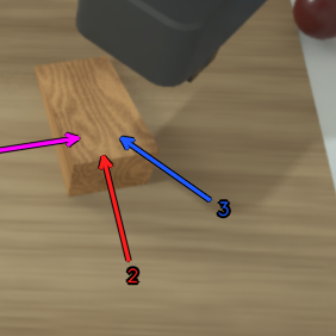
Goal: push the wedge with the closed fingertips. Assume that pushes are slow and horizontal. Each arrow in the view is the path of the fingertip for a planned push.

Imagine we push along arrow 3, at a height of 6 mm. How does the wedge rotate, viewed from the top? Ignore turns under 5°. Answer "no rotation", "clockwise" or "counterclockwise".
no rotation
